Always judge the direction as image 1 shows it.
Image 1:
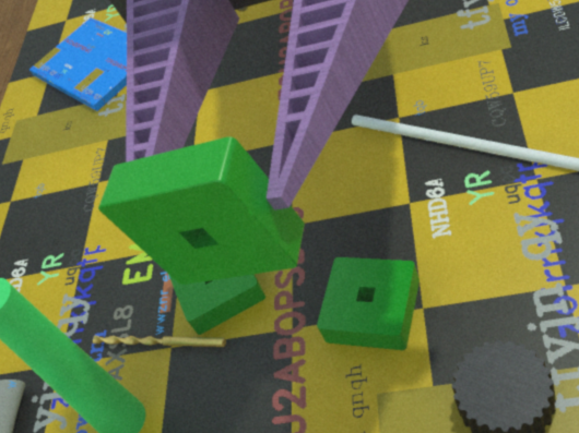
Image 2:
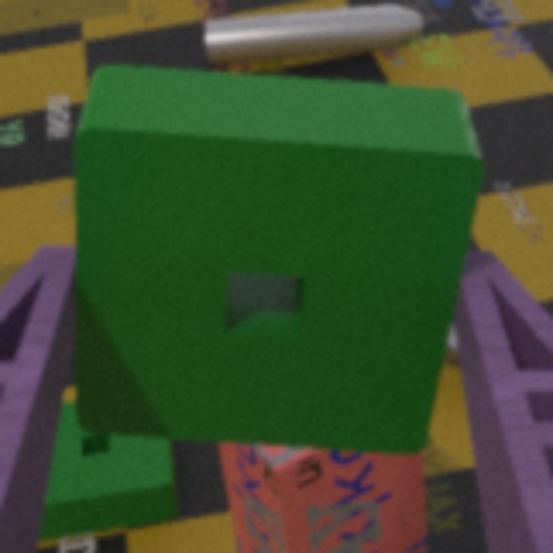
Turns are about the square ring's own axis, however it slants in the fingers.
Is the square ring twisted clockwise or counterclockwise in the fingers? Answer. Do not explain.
counterclockwise
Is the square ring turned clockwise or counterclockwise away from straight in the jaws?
counterclockwise
